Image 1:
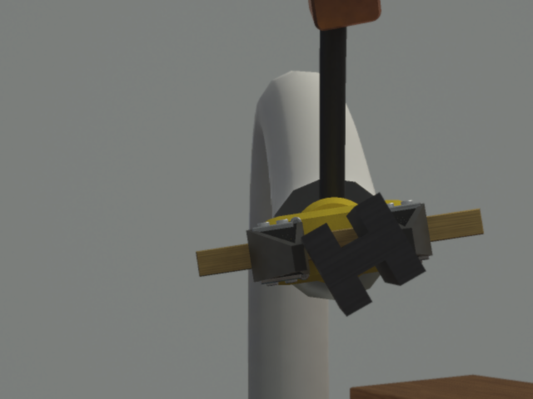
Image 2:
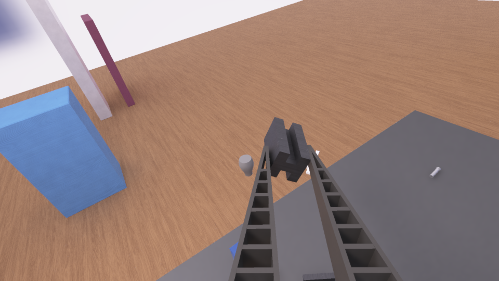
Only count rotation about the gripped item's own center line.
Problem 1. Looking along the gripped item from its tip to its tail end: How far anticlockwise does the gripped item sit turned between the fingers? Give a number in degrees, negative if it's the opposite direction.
21
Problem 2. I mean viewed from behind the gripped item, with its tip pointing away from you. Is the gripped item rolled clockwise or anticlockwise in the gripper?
clockwise
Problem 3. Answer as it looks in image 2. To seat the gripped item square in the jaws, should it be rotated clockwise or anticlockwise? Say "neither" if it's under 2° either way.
anticlockwise
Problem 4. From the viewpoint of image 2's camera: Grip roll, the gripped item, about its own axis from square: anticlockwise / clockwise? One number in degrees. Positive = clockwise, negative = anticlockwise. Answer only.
21
